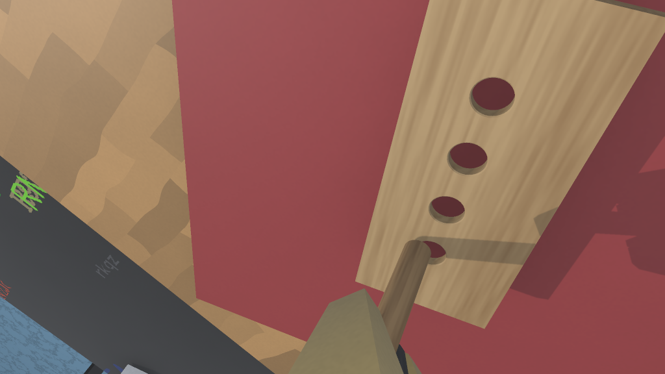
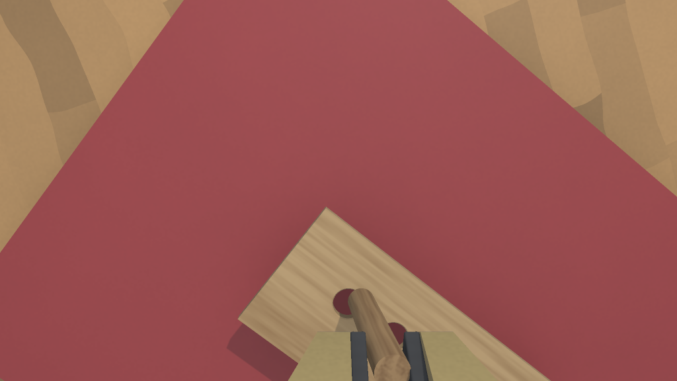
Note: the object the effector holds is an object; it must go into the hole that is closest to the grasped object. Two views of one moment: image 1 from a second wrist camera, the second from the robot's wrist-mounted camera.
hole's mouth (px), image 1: [429, 253]
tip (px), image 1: [417, 250]
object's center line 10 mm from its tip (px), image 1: [402, 289]
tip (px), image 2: [361, 301]
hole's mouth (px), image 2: [348, 304]
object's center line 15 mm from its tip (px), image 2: [375, 333]
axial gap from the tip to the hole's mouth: 1 mm
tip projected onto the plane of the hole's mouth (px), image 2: [360, 298]
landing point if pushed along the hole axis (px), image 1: [419, 245]
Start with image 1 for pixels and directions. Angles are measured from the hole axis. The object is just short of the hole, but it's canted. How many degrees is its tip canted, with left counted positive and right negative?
-3.4°
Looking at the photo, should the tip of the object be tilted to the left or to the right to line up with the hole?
To the left.
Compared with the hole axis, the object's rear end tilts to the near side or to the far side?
near side
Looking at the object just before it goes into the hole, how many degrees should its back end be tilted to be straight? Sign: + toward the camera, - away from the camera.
-3.3°
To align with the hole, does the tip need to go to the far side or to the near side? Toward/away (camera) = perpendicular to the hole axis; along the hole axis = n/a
far side
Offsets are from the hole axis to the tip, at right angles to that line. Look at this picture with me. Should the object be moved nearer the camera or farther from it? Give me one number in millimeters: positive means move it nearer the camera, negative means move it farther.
-1 mm
